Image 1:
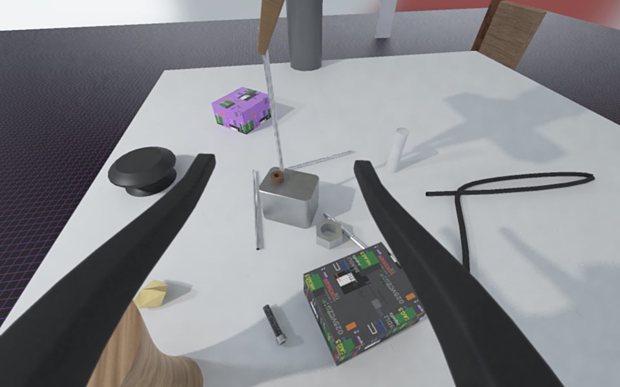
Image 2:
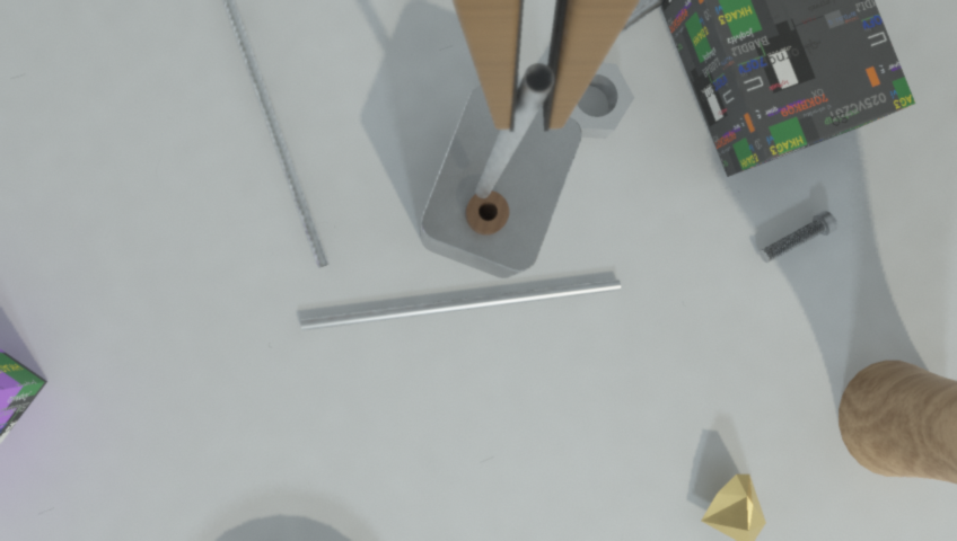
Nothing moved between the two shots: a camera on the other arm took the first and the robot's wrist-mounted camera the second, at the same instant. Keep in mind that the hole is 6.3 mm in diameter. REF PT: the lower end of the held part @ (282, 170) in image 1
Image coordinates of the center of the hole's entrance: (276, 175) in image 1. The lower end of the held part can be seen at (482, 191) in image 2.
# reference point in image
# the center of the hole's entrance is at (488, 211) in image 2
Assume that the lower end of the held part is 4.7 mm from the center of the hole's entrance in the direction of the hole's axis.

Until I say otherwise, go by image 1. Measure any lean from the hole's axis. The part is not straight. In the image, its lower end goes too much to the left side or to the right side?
right
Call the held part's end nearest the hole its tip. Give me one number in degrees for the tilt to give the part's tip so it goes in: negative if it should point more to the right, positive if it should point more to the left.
+2°
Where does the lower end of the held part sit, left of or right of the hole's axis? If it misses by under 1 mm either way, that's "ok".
right
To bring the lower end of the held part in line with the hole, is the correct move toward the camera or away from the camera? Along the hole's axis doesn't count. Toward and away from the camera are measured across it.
toward
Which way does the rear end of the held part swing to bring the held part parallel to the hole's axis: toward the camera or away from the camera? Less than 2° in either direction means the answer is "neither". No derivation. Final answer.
neither
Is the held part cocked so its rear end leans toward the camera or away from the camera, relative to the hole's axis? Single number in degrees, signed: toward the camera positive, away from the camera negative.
-1
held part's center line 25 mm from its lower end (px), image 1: (279, 149)
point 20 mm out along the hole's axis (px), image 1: (274, 159)
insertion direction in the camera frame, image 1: [0.01, 0.70, 0.72]
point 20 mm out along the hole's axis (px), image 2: (494, 201)
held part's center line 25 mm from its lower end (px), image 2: (488, 179)
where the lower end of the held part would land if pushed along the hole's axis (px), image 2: (481, 193)
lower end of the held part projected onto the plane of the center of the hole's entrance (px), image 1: (282, 173)
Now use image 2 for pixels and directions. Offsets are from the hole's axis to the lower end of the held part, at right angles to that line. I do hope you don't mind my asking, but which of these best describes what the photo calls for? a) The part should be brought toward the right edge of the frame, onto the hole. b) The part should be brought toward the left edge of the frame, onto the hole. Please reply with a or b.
a
